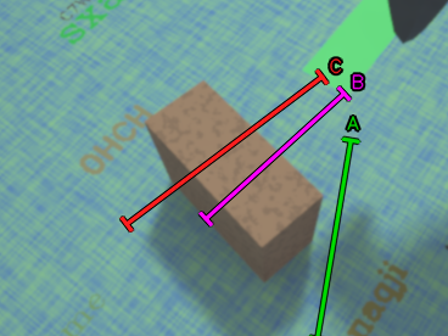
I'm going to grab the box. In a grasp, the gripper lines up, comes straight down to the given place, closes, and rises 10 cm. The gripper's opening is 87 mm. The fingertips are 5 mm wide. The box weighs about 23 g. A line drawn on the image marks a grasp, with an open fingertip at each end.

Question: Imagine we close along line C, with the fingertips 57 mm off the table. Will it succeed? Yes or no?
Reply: No
